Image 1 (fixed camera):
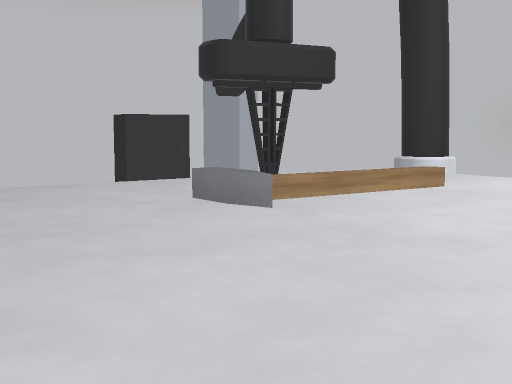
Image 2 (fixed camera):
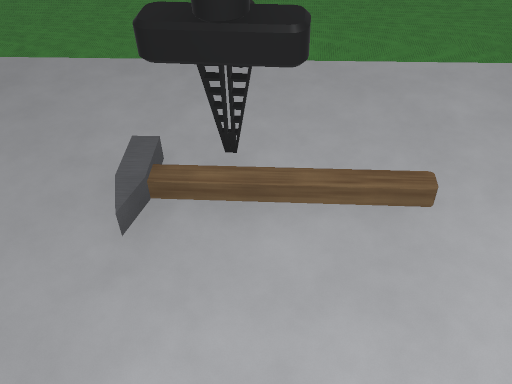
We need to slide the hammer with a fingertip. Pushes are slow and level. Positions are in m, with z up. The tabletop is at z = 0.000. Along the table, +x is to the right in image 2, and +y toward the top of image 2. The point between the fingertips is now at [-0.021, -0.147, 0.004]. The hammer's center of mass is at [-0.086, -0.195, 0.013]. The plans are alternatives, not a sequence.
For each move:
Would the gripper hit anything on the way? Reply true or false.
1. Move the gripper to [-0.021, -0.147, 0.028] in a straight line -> false
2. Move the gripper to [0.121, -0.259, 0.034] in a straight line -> true
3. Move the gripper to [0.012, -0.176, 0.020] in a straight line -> false
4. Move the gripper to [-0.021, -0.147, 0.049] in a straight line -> false
